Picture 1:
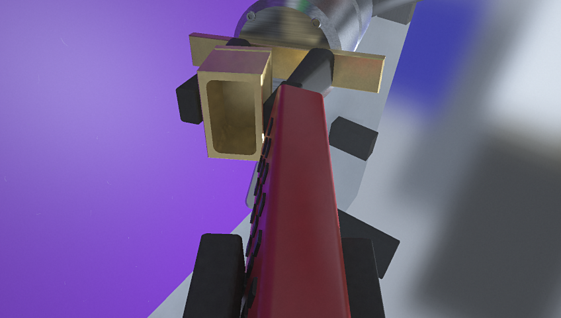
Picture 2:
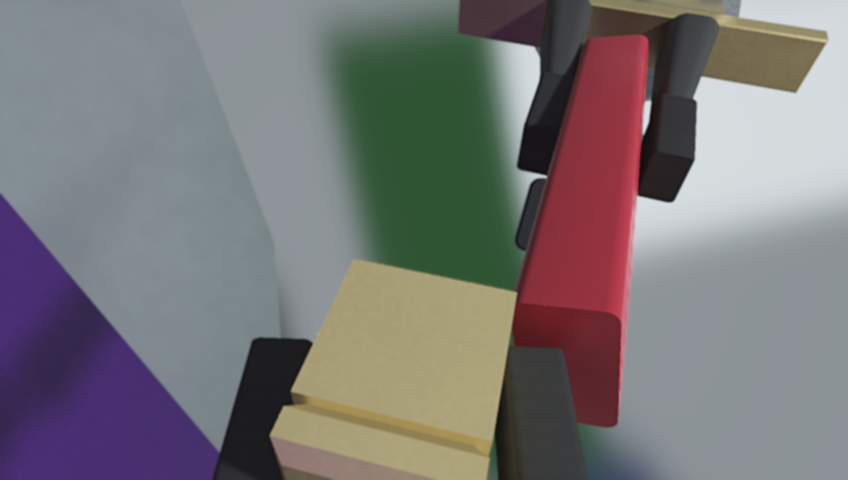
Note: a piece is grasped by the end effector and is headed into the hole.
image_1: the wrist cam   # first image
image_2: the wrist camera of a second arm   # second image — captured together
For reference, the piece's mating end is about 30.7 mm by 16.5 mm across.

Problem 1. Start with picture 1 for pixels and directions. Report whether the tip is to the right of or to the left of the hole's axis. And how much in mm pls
Right, 21.5 mm
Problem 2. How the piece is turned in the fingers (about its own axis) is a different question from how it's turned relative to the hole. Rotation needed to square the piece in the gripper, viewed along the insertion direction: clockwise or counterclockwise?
Counterclockwise
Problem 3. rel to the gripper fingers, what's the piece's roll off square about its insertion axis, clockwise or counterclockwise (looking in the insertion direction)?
clockwise
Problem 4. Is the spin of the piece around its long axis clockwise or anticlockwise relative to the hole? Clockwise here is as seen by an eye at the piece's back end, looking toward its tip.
Clockwise
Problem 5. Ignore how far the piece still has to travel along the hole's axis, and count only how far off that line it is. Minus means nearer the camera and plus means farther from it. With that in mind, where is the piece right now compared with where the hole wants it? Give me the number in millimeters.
-7.3 mm
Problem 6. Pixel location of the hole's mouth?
(232, 119)
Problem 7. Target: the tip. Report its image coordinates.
(290, 125)
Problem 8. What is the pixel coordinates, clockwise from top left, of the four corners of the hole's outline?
(205, 79), (253, 82), (256, 155), (213, 152)
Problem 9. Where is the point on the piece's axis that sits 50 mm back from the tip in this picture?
(288, 224)
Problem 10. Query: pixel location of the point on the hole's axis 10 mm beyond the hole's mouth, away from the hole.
(226, 133)
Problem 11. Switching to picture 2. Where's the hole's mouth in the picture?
(428, 351)
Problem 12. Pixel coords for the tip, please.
(566, 370)
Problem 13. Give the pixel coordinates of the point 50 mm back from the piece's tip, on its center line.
(597, 188)
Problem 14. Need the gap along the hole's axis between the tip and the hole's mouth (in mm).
3.1 mm
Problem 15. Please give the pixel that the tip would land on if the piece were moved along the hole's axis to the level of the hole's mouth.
(565, 386)
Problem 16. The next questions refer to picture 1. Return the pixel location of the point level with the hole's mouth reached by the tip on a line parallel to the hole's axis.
(291, 121)
